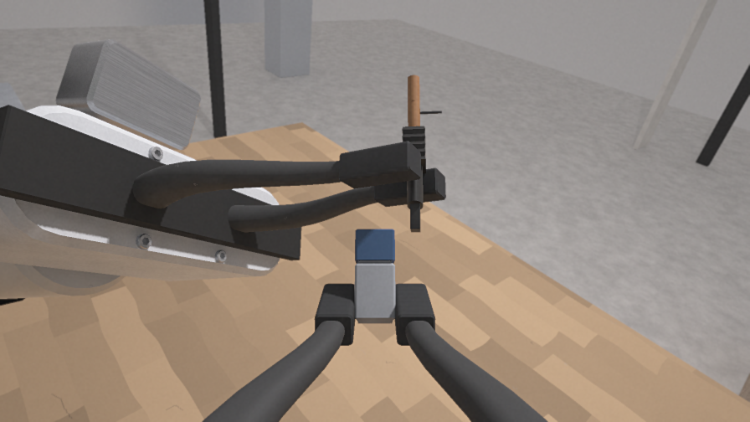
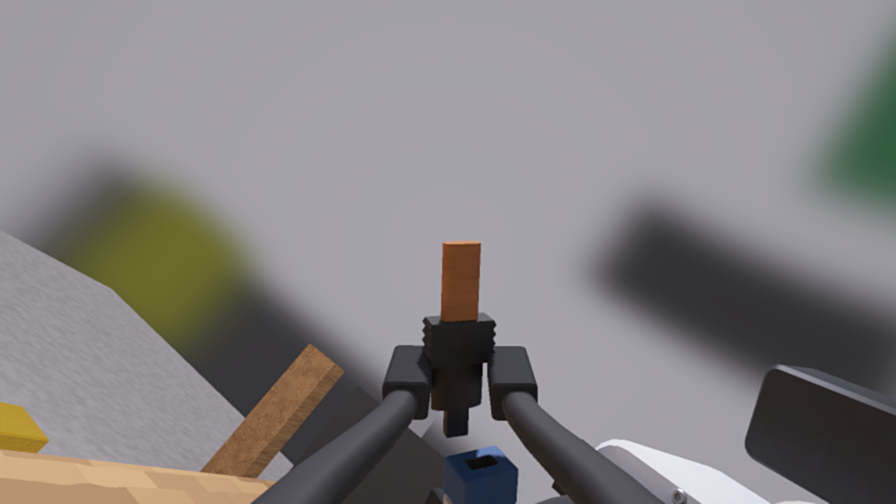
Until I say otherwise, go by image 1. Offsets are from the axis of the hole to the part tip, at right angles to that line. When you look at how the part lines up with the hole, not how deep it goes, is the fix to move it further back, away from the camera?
No
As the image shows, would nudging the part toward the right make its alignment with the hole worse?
Yes
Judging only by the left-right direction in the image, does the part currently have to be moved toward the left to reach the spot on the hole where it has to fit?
Yes
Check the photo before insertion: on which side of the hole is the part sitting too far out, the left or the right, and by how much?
The right, 11.2 mm
